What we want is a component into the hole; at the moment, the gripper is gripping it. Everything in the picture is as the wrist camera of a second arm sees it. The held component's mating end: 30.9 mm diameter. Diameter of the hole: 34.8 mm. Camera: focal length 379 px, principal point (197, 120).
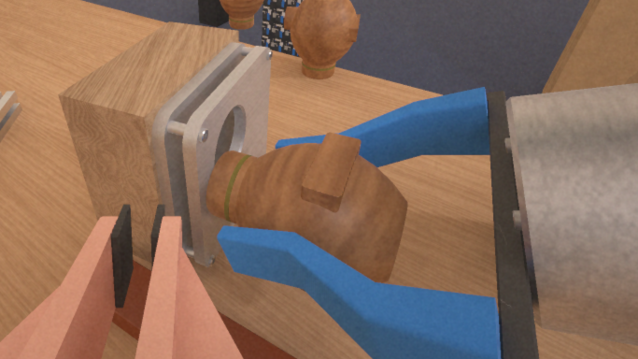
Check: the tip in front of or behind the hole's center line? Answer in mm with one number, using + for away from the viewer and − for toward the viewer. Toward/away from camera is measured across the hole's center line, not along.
-1
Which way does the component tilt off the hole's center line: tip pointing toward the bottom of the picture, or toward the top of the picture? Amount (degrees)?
0.9° up
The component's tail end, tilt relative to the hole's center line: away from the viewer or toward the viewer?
toward
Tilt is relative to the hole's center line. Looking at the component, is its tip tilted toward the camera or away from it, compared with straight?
away
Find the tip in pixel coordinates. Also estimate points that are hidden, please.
(221, 181)
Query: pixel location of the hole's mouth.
(231, 142)
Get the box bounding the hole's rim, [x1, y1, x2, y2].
[215, 106, 245, 178]
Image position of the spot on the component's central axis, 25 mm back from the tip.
(272, 199)
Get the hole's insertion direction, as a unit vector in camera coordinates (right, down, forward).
[-0.88, -0.22, 0.42]
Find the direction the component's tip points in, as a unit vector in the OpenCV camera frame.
[-0.86, -0.23, 0.46]
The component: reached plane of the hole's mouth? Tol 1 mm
yes
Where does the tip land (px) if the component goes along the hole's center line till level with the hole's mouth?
(219, 181)
